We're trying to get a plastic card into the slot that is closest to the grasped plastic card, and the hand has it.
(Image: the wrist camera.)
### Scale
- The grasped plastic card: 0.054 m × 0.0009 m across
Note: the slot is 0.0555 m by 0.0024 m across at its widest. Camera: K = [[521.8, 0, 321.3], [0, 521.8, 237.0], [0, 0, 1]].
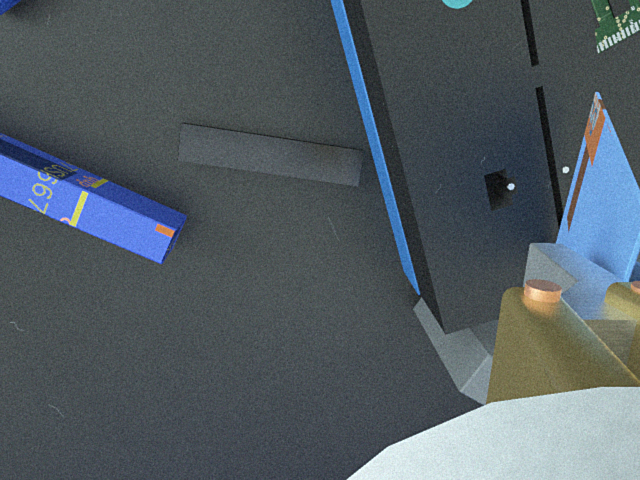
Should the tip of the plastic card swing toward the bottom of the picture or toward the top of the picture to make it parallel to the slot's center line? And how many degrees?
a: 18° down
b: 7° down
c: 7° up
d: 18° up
a
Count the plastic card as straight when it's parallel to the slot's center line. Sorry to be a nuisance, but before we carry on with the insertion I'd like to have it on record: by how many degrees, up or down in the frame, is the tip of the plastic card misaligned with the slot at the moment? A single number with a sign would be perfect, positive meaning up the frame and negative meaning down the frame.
+18°
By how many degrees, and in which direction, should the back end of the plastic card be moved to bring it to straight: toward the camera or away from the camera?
20°, away from the camera
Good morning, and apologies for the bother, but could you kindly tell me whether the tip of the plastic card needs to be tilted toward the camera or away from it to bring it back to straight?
Toward
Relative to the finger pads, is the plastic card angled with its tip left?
no
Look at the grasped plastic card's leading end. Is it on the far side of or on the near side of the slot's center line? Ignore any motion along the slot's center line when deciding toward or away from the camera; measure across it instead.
far side
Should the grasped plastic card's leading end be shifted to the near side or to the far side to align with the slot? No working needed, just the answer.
near side
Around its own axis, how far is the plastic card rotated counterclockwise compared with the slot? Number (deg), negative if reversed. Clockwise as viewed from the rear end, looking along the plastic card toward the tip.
-19
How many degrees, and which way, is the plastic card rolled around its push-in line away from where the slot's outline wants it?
19° clockwise.
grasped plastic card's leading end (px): (573, 180)
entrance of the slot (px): (553, 173)
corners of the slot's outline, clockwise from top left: (535, 88), (542, 85), (569, 250), (562, 252)
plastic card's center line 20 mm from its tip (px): (577, 206)
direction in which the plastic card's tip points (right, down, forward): [0.35, -0.45, 0.82]
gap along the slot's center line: 6.8 mm
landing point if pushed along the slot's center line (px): (562, 176)
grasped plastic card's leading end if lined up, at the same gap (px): (564, 177)
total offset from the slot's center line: 3.4 mm
